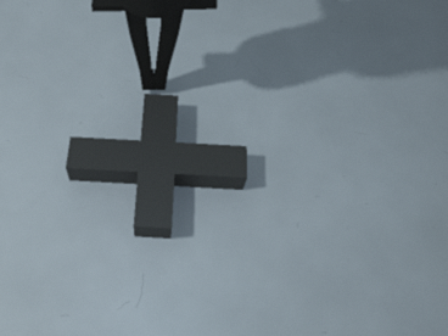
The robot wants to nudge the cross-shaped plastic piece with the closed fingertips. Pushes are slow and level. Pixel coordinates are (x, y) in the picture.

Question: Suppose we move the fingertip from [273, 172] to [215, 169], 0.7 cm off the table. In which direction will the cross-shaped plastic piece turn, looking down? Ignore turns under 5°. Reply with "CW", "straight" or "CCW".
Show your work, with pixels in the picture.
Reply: In the picture, it goes mostly left.
The center of mass is at [157, 163].
The push's line passes through the center of mass.
Pushing left, through the center of mass, slides it with almost no turn.
Answer: straight
